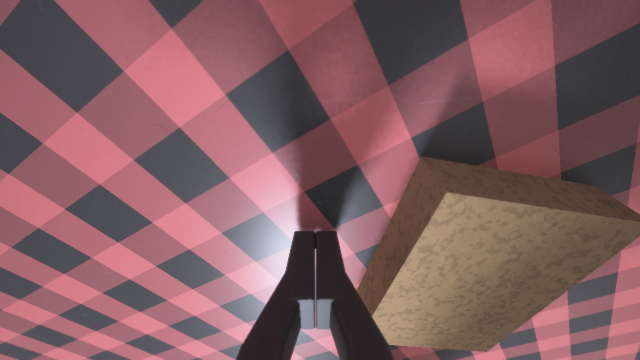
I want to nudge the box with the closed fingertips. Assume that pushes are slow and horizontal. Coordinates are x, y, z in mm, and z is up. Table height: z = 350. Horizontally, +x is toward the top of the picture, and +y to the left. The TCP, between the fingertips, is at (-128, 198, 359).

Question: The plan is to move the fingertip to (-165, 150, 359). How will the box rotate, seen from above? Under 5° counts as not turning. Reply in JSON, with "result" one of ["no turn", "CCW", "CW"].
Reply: {"result": "CCW"}

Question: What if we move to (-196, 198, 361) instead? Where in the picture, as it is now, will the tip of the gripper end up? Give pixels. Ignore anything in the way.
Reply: (316, 320)

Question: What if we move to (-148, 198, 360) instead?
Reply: (315, 273)
